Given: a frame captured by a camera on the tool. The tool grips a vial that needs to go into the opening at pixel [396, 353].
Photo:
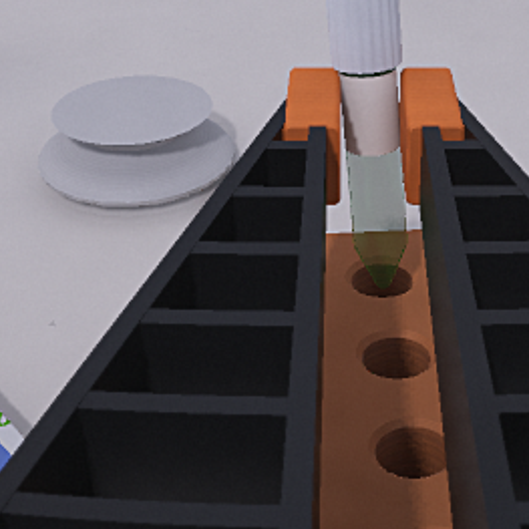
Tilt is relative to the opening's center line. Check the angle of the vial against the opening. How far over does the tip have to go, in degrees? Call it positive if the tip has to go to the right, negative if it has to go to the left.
-4.7°

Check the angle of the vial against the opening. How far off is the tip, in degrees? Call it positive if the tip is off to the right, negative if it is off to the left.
+4.7°

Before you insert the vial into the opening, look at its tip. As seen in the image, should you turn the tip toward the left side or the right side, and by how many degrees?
The left side, 4.7 degrees

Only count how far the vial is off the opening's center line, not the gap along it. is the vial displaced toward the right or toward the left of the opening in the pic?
toward the left

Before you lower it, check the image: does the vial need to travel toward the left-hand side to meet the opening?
No

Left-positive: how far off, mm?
2.6 mm

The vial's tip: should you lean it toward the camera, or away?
away

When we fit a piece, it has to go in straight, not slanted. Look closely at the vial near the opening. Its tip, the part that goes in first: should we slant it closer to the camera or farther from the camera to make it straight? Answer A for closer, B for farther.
B

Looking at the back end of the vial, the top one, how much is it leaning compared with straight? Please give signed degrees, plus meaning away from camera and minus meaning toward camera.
+4.7°

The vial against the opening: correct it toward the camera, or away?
toward the camera

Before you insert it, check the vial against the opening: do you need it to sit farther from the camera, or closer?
Closer

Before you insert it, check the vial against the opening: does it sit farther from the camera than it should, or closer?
Farther
